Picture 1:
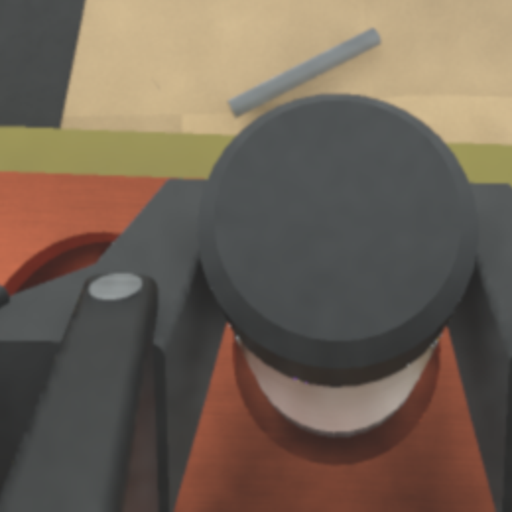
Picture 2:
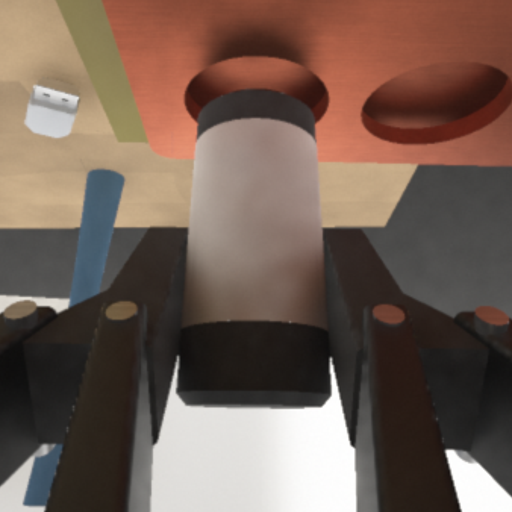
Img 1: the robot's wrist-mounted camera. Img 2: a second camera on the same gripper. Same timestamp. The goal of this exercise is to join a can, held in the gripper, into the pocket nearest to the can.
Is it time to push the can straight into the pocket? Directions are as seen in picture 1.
Yes. It's lined up and straight, so slide it straight in.
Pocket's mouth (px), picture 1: (336, 344)
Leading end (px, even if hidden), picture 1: (336, 341)
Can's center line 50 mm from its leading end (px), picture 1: (337, 252)
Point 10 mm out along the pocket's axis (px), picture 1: (336, 331)
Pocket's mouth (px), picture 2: (256, 104)
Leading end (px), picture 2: (256, 118)
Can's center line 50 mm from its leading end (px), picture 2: (254, 326)
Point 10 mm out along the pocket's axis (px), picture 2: (256, 137)
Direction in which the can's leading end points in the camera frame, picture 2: [0.01, -0.87, 0.49]
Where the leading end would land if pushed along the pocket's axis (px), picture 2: (256, 103)
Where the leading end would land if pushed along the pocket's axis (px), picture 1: (336, 347)
